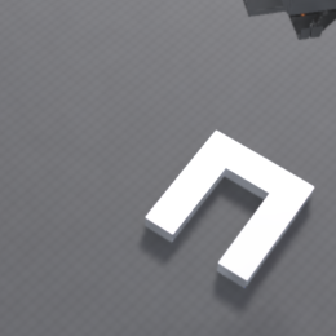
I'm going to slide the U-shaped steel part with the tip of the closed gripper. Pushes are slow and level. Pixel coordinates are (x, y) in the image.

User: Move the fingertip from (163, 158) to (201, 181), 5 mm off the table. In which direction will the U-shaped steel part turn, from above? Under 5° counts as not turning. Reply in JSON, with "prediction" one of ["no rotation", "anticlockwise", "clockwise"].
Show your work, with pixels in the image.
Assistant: In the image, it goes mostly right.
The center of mass is at (234, 200).
The push's line passes through the center of mass.
Pushing right, through the center of mass, slides it with almost no turn.
Answer: {"prediction": "no rotation"}
